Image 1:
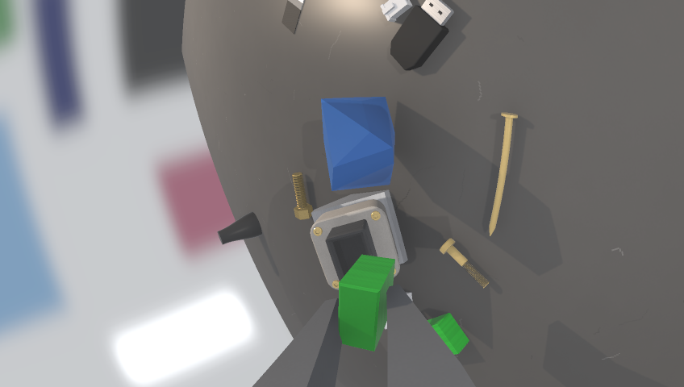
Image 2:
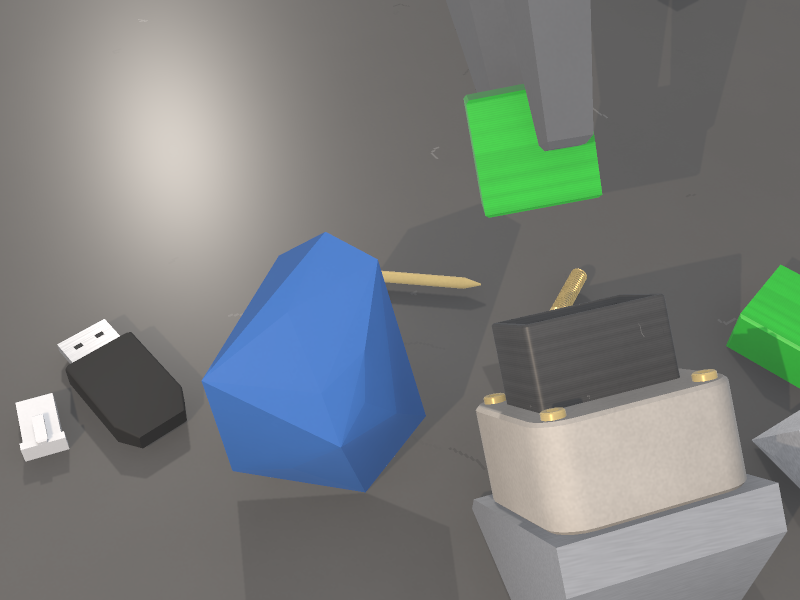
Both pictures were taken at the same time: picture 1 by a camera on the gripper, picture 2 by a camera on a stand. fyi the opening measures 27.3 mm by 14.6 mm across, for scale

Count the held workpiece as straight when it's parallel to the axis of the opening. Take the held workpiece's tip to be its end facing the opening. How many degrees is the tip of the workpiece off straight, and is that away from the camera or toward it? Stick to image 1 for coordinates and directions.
2°, toward the camera
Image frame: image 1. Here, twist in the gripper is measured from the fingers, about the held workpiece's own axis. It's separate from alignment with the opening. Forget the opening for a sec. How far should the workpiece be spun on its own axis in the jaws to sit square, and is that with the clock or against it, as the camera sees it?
19 degrees against the clock
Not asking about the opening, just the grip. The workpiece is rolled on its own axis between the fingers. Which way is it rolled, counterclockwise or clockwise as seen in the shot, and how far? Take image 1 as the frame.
Clockwise, 19°
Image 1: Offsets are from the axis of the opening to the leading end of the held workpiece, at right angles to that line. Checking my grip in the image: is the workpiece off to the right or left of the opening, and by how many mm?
Right, 11.4 mm
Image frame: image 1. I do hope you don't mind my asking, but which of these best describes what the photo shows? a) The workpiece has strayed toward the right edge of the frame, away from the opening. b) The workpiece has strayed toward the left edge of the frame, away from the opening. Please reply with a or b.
a
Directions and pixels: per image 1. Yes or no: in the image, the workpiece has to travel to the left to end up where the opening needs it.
Yes
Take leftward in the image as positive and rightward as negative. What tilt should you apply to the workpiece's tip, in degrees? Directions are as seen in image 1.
14°
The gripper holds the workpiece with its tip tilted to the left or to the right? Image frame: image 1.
The tip is tilted to the right.
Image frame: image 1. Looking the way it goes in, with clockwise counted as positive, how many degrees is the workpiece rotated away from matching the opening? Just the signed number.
+19
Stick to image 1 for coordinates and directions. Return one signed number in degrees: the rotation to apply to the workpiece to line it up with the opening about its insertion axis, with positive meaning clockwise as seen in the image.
-19
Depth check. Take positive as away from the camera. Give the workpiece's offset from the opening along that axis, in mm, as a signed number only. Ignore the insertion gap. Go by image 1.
-2.7
